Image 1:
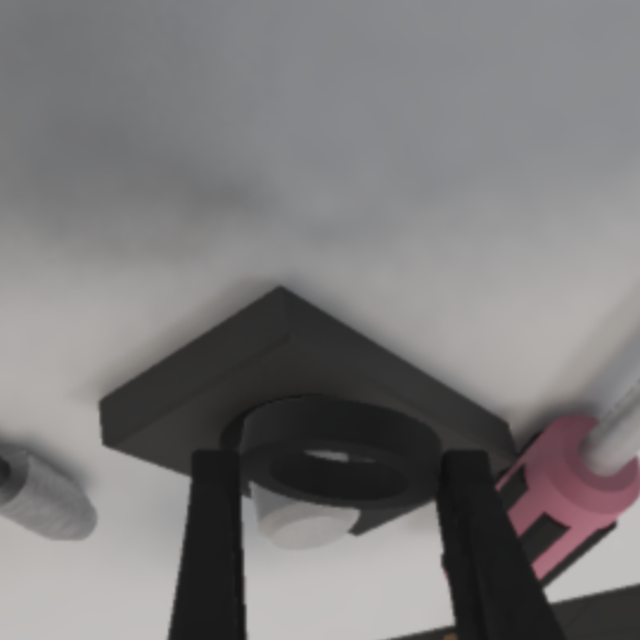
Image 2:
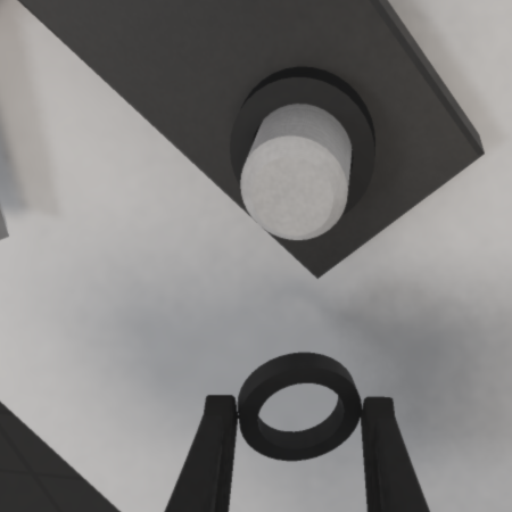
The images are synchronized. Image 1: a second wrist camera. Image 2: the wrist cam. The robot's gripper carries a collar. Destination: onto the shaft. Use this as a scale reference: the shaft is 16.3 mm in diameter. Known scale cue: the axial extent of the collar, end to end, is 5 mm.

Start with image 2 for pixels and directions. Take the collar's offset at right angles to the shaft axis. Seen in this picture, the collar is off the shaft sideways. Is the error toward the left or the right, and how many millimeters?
Toward the right, 7.1 mm
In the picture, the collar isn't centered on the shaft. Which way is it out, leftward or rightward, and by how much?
Rightward, 7.1 mm
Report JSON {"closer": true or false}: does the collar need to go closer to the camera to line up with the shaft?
{"closer": true}
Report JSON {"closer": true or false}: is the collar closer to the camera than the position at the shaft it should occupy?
{"closer": false}
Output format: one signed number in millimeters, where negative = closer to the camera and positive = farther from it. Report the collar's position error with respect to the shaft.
39.7
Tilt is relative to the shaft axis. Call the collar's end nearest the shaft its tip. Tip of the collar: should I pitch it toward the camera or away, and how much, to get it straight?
Toward, 12°
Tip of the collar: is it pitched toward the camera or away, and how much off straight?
Away, 12°
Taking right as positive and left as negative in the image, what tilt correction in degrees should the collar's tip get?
14°
